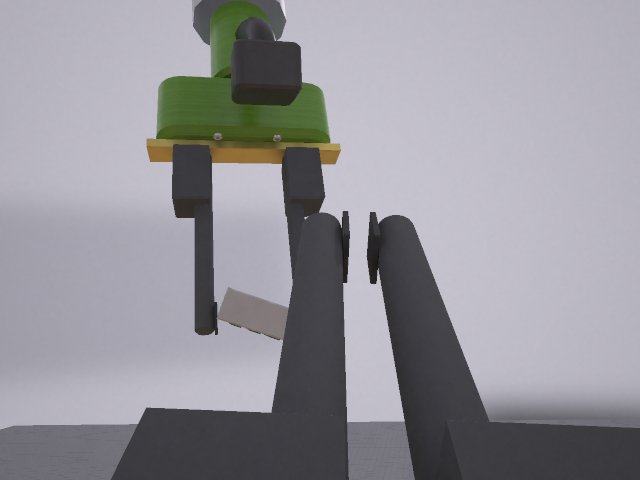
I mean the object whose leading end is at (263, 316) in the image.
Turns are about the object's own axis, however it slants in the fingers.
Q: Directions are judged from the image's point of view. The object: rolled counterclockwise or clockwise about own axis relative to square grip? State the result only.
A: Clockwise
